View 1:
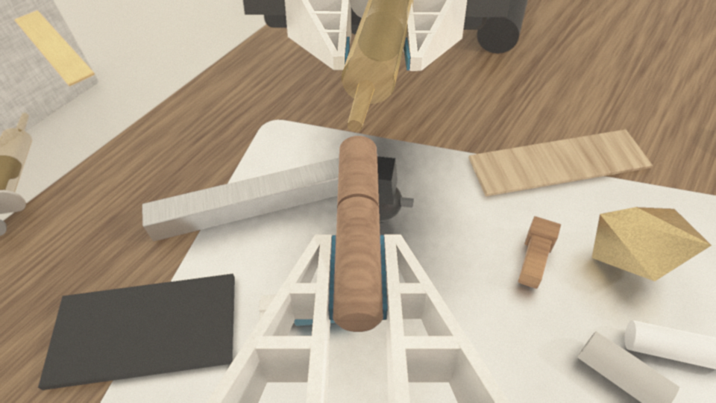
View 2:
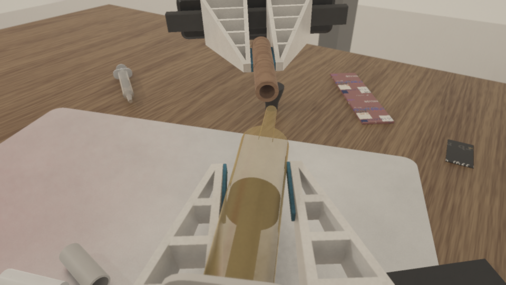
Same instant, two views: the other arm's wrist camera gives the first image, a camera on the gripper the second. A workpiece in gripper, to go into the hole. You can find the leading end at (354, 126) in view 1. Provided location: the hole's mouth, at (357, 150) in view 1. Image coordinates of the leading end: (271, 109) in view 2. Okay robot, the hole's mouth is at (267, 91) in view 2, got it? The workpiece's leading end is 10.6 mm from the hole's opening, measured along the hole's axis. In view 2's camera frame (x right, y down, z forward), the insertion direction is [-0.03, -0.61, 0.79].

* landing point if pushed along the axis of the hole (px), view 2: (269, 94)
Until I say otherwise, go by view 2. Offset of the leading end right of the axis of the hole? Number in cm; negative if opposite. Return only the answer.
0.07
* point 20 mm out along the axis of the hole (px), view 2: (271, 121)
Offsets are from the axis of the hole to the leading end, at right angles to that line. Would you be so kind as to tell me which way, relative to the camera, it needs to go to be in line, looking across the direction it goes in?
Toward the camera
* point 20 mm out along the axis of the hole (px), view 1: (357, 99)
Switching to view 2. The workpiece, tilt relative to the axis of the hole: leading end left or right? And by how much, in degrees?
right, 10°
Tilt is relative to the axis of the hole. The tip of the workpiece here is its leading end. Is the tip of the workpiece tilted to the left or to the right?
The tip is tilted to the right.
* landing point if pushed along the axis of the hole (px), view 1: (354, 154)
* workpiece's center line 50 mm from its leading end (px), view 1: (383, 29)
